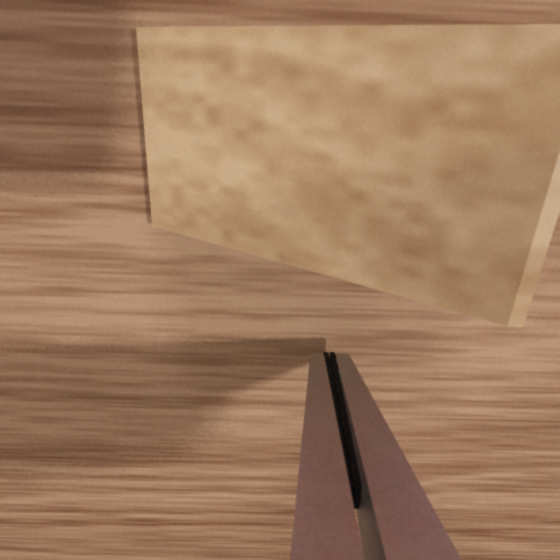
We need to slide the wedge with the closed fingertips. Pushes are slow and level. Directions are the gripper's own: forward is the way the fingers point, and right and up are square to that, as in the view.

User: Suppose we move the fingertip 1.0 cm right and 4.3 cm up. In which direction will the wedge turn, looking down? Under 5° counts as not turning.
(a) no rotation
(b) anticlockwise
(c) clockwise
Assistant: b
